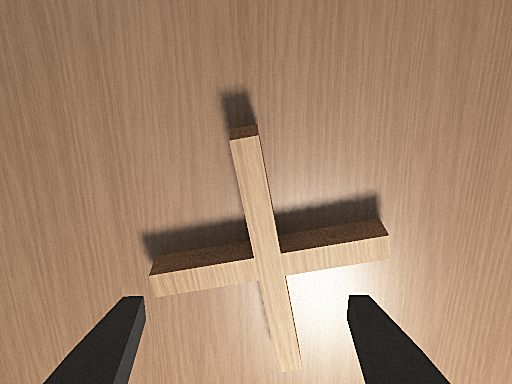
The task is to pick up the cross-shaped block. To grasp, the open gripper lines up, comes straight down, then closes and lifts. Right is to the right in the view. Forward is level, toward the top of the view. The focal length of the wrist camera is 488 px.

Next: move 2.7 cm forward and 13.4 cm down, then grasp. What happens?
The fingers miss it, and close on air.

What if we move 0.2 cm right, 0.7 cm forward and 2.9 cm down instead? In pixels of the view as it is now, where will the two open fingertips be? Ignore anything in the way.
(163, 241) and (338, 241)

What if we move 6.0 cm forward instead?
(124, 122) and (363, 123)
